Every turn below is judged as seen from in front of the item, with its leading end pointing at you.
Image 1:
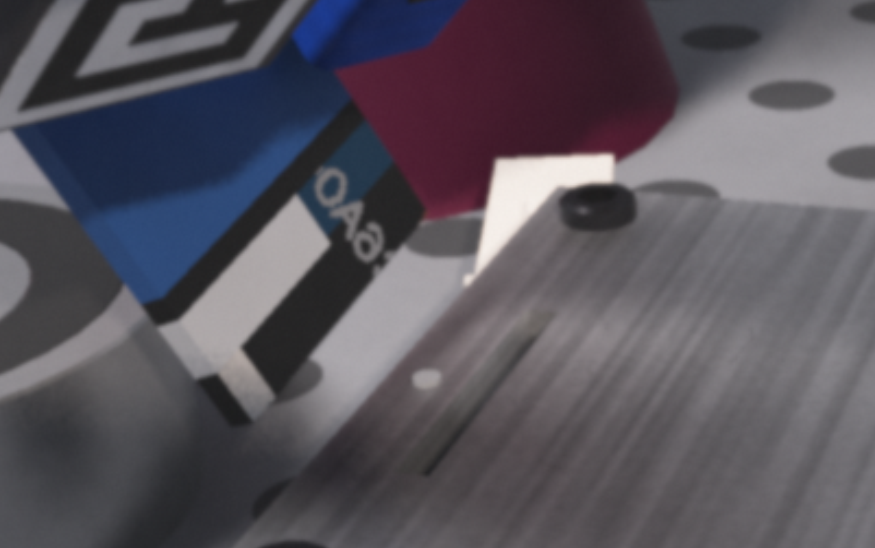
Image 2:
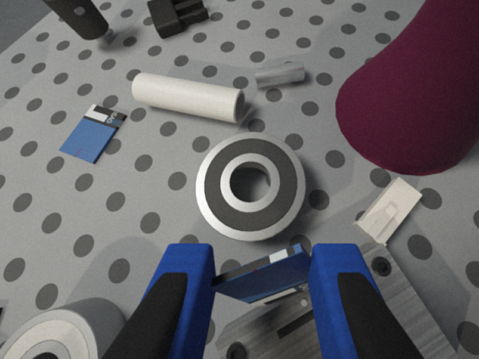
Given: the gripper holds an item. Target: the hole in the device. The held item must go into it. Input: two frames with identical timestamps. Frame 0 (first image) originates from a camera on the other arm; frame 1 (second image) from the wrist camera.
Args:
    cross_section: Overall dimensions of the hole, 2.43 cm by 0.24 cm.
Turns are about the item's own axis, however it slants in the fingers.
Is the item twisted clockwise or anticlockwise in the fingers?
clockwise
